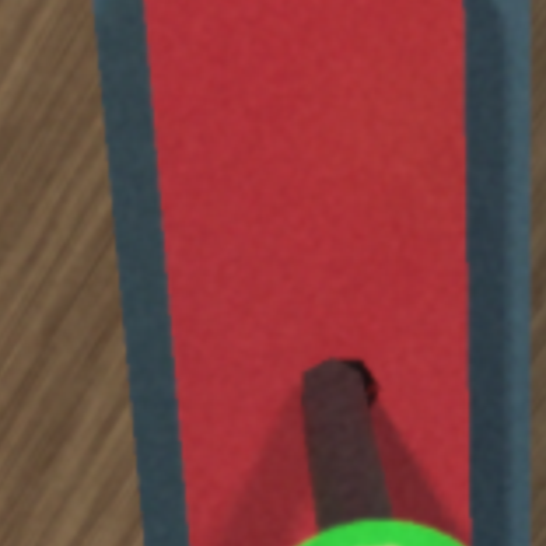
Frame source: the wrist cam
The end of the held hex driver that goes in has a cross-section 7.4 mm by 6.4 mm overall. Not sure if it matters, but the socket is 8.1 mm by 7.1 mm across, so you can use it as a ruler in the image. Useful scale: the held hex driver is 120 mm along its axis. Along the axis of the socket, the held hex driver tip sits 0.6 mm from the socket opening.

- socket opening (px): (344, 390)
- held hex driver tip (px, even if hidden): (330, 386)
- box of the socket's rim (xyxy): [310, 361, 378, 419]
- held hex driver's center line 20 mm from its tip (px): (344, 461)
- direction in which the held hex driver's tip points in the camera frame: [-0.17, -0.39, 0.90]
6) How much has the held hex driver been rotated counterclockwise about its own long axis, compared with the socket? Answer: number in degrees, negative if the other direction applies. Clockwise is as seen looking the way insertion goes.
24.0
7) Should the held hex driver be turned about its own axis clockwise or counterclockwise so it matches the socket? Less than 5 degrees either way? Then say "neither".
clockwise
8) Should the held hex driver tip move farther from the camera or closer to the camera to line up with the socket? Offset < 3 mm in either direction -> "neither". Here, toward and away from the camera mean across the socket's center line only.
neither
